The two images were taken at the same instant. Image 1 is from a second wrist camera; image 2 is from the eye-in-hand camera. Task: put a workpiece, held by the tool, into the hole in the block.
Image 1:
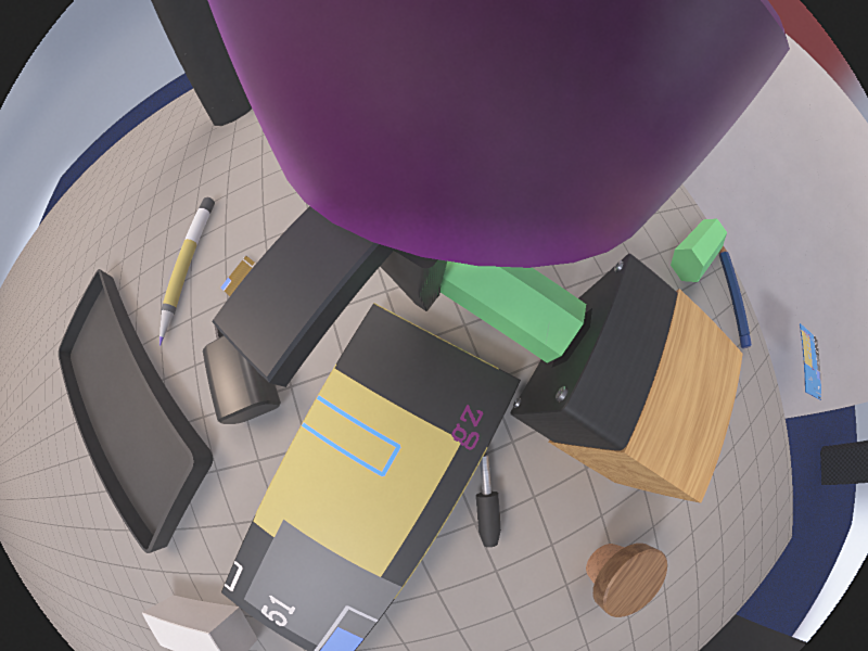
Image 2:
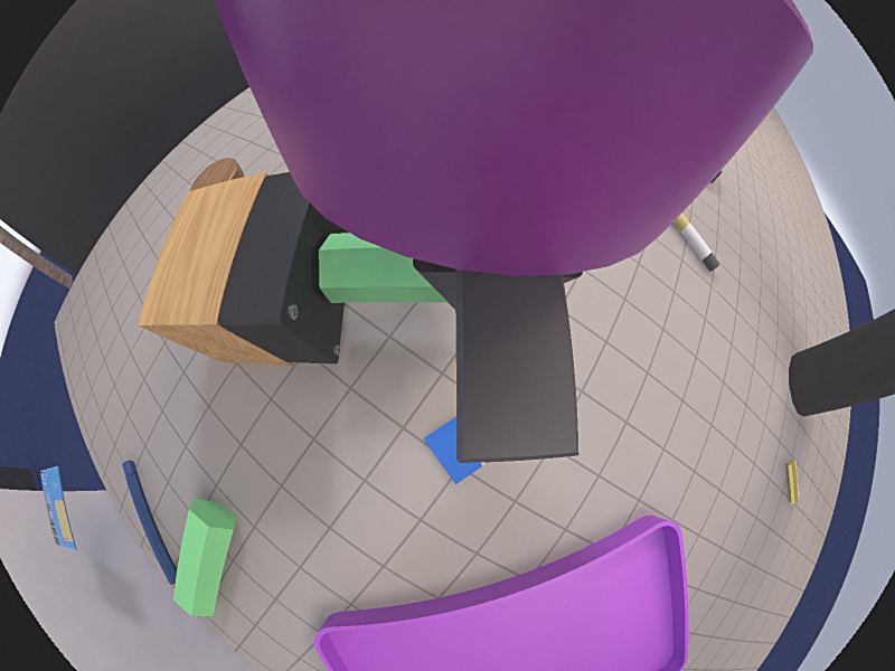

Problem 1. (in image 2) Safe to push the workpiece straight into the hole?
Yes. It's lined up and straight, so slide it straight in.
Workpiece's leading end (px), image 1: (566, 334)
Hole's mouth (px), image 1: (572, 338)
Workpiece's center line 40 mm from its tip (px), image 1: (477, 275)
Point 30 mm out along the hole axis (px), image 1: (506, 293)
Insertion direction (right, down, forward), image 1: [0.82, 0.55, -0.14]
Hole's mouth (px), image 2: (323, 268)
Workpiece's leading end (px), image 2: (330, 268)
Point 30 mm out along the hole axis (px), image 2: (400, 266)
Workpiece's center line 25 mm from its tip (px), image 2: (394, 266)
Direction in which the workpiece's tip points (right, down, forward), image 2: [-1.00, -0.01, -0.03]
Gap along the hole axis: 2.8 mm
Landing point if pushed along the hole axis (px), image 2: (323, 268)
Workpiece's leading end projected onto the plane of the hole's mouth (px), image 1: (572, 338)
